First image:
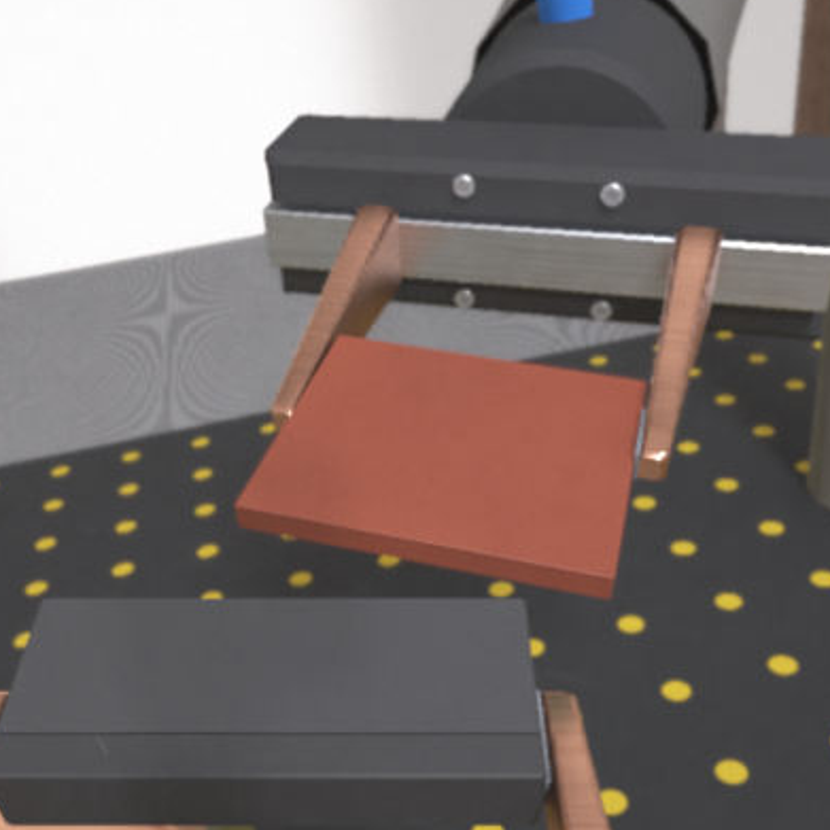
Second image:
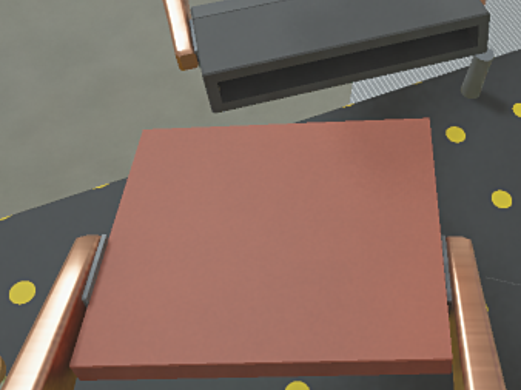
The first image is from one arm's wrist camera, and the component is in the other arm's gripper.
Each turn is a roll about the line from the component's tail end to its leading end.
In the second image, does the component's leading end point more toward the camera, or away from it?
Away
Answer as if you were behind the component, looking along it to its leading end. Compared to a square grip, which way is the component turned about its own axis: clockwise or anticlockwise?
Anticlockwise
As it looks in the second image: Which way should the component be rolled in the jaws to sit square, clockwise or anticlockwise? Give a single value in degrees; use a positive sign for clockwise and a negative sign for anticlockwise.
3
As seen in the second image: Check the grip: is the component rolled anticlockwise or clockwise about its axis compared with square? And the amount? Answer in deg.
Anticlockwise, 3°
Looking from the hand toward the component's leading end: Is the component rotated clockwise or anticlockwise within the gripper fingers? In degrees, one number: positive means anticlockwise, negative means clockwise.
3
